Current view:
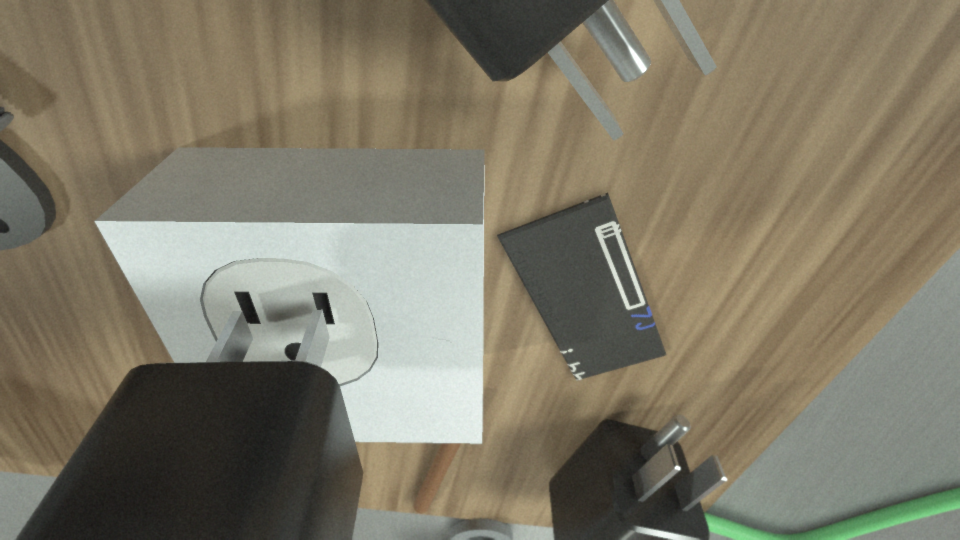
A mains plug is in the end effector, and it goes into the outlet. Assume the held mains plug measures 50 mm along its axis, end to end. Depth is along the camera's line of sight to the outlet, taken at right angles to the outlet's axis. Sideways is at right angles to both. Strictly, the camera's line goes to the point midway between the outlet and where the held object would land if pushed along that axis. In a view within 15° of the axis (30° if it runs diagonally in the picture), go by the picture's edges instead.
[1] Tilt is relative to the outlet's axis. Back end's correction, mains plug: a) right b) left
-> b

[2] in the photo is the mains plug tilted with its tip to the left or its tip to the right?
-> left

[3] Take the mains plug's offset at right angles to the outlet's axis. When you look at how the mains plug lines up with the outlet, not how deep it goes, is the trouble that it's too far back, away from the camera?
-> Yes
